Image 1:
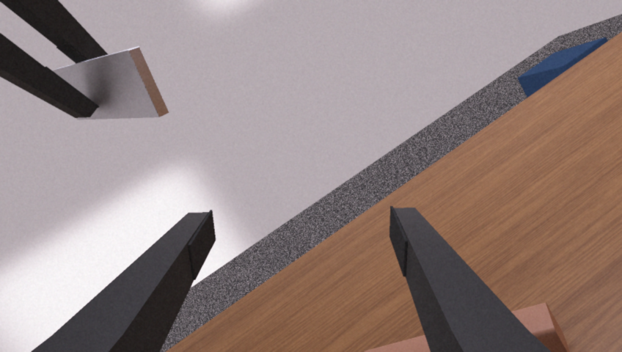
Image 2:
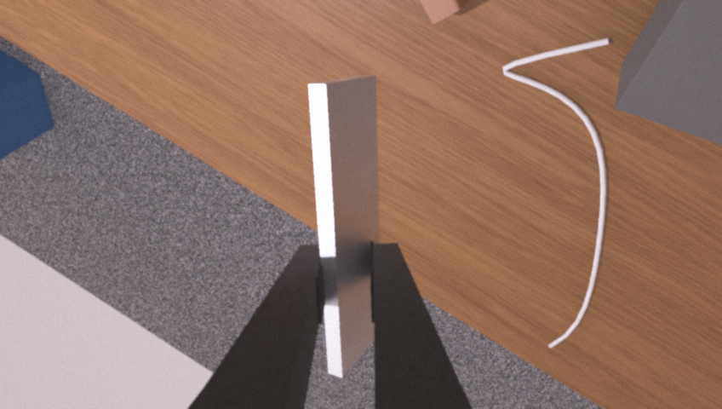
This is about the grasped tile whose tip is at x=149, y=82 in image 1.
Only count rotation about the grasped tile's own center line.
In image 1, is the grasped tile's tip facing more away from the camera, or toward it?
Toward

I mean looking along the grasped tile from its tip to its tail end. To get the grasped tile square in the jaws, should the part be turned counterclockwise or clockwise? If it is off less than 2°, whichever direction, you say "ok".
Counterclockwise
